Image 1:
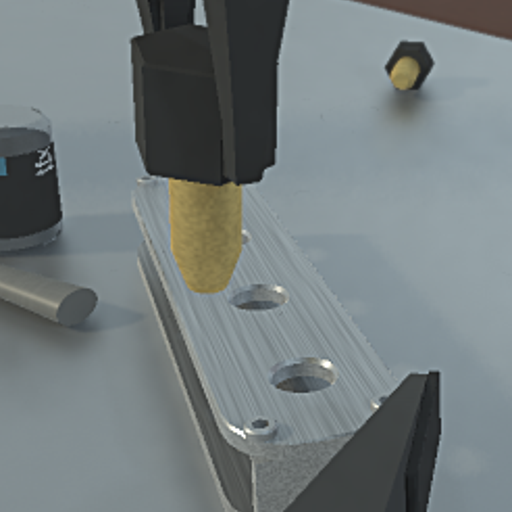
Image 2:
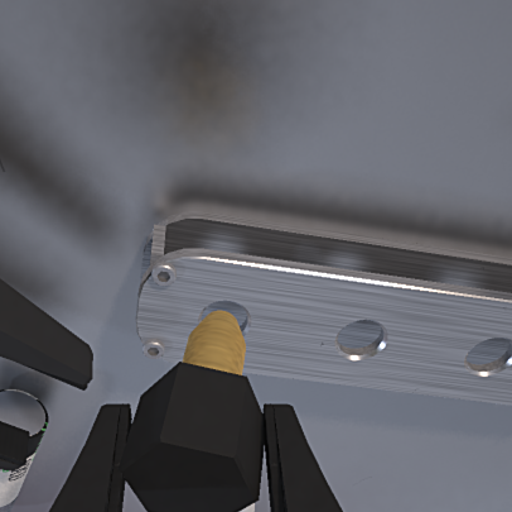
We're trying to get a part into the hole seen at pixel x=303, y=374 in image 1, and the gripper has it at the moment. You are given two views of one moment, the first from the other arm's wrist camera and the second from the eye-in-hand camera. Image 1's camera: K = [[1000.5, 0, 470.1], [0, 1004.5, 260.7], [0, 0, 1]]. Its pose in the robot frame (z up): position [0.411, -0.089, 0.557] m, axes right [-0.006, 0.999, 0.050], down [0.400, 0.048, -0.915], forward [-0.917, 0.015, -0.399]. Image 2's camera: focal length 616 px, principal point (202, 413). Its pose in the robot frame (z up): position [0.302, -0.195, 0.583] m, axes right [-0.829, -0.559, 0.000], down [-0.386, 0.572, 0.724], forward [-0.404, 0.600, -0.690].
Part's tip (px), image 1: (207, 282)
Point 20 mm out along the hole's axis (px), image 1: (301, 279)
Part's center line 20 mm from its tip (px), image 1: (206, 178)
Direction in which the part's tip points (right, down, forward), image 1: [-0.12, 0.85, 0.51]
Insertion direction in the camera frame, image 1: [-0.05, 0.92, 0.40]
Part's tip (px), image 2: (221, 324)
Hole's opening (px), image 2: (224, 322)
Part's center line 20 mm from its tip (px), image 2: (207, 391)
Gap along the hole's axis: 2.41 cm
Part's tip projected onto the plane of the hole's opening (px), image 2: (218, 259)
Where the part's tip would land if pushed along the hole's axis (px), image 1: (214, 403)

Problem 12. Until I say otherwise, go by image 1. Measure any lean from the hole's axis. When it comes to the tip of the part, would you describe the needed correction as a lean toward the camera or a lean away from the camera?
Toward

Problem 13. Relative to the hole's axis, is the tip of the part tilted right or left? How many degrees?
3 deg left

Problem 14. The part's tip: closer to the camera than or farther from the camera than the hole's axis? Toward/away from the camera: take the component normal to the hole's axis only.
Closer

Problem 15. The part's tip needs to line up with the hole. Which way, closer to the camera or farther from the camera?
Farther
